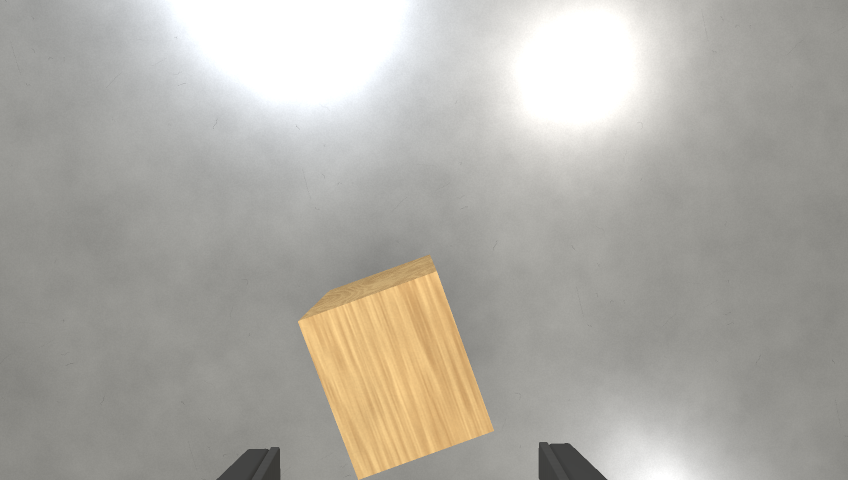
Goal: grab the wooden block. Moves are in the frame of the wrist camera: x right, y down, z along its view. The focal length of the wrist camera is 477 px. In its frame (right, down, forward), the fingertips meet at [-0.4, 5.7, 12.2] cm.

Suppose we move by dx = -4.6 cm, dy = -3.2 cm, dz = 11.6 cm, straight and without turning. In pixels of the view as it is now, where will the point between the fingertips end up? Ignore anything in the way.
[324, 289]

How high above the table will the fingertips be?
2.6 cm

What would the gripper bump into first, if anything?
The wooden block

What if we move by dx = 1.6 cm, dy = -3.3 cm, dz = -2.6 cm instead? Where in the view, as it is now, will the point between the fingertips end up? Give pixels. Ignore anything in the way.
[486, 358]

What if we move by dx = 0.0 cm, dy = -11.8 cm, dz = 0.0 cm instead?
[410, 2]
